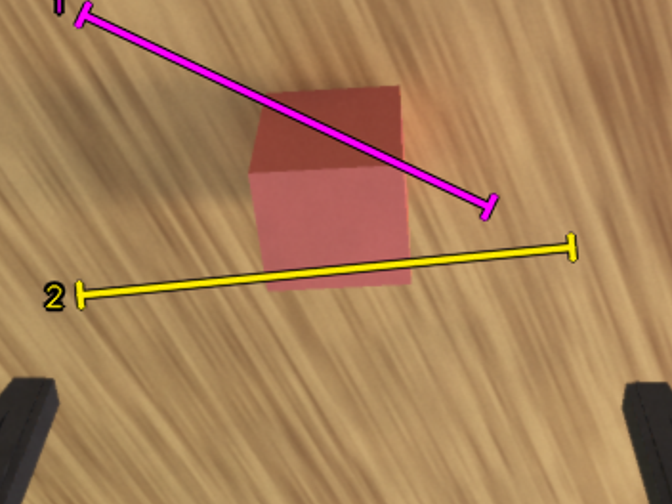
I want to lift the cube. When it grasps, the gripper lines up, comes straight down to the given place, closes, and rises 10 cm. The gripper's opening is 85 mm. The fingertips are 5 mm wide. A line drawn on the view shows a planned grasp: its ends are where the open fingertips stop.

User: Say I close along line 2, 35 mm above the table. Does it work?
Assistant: No.
